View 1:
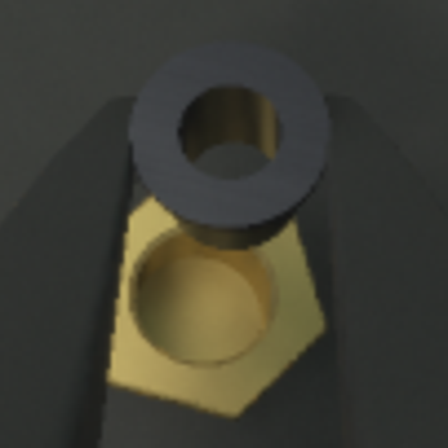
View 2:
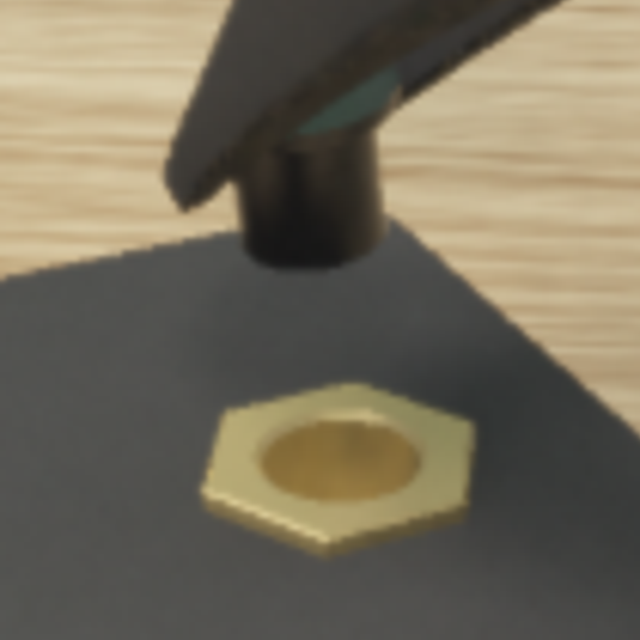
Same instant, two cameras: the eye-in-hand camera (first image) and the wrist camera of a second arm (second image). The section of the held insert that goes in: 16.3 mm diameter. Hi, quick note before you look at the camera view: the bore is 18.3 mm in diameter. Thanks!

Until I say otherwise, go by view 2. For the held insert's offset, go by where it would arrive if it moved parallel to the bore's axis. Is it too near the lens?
No
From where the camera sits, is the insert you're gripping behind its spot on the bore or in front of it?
Behind
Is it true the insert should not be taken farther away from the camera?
Yes
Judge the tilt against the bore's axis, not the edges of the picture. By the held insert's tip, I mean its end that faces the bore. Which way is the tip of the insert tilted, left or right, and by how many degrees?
Right, 5 degrees
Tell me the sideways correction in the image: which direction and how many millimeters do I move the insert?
Right, 3 mm
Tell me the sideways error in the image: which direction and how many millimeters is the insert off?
Left, 3 mm
